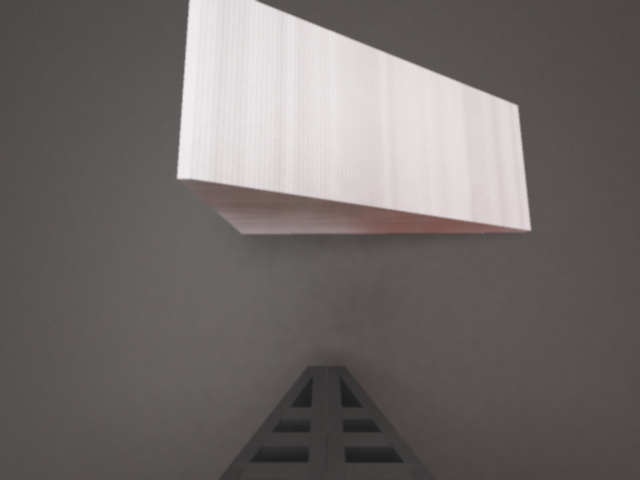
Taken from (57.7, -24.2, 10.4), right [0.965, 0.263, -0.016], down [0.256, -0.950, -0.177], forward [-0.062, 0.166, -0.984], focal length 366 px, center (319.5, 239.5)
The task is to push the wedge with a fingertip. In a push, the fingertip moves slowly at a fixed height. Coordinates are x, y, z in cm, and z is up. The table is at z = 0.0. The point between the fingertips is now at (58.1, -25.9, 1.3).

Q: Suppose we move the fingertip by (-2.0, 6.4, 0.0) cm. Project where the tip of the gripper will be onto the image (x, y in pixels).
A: (316, 118)

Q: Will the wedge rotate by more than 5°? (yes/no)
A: yes
